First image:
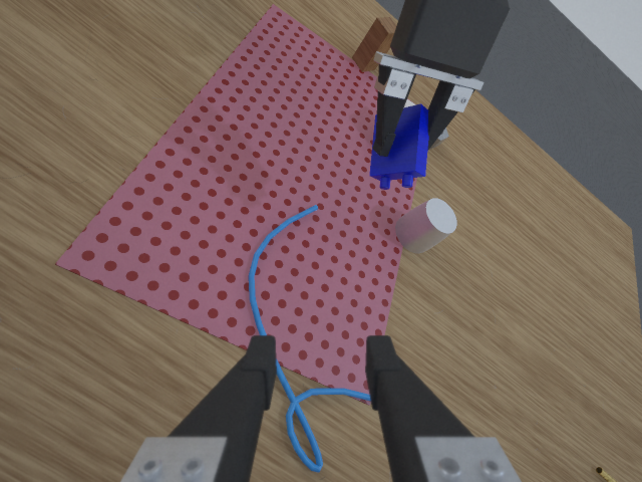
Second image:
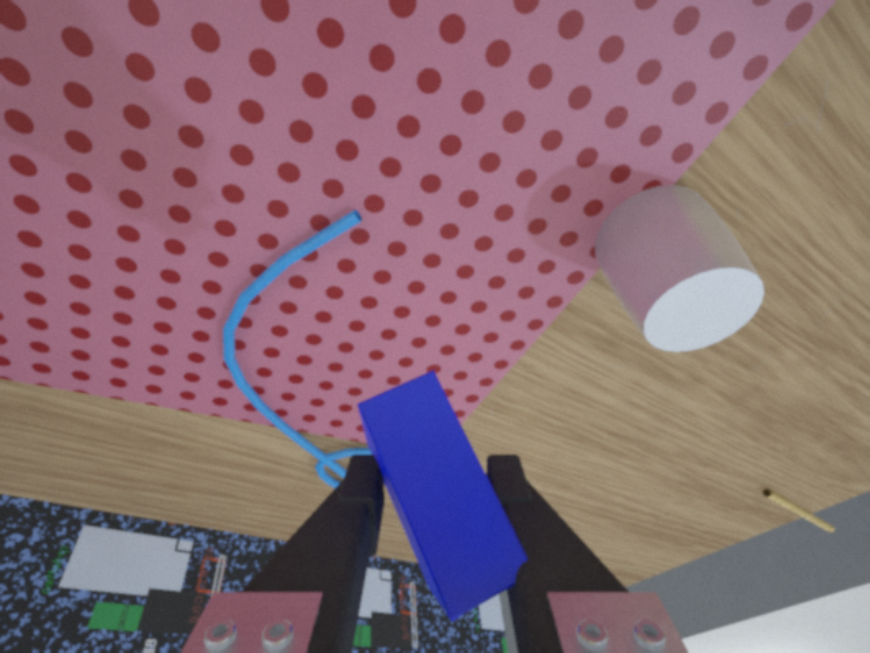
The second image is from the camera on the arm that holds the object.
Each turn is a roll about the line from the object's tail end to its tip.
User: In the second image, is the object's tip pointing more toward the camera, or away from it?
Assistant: away

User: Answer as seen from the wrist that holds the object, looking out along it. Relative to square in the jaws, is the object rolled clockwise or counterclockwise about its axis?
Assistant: counterclockwise
